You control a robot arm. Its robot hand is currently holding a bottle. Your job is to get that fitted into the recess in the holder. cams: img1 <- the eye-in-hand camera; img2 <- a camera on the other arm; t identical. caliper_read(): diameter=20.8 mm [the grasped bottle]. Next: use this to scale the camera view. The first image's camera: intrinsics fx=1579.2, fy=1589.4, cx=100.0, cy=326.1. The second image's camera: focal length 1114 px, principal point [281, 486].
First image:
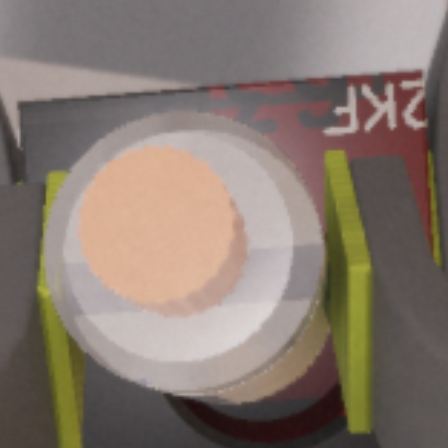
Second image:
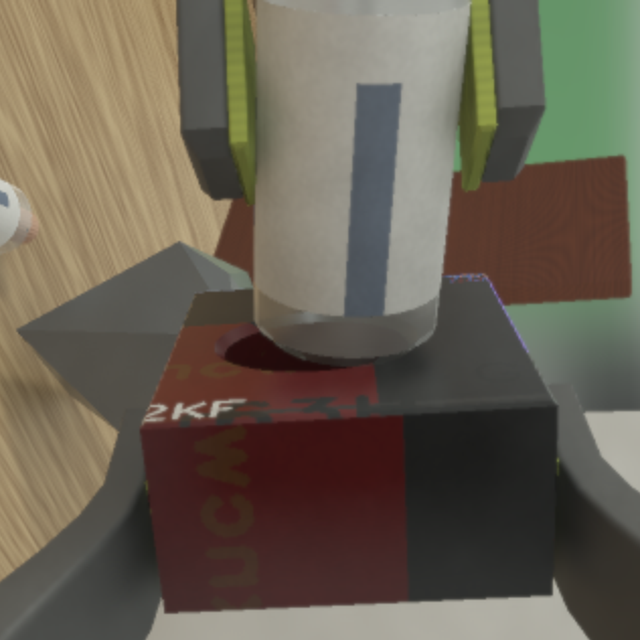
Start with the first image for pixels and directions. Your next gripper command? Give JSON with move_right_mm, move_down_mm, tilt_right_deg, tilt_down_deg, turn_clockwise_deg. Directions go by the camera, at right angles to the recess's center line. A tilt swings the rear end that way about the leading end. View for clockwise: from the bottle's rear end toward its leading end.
{"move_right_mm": 3.7, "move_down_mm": 3.7, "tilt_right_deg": 6, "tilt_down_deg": 8, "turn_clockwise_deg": 0}
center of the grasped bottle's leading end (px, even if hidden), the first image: [231, 301]
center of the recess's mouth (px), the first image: [267, 337]
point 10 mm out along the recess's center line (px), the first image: [272, 344]
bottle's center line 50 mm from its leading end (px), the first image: [169, 238]
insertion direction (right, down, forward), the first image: [0.06, -0.07, 1.00]
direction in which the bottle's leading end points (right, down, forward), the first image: [0.17, 0.07, 0.98]
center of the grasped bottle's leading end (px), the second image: [343, 333]
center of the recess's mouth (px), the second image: [315, 338]
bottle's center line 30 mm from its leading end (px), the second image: [359, 61]
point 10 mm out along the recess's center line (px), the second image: [310, 255]
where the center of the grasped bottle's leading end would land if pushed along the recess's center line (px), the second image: [344, 347]
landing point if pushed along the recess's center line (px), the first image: [231, 300]
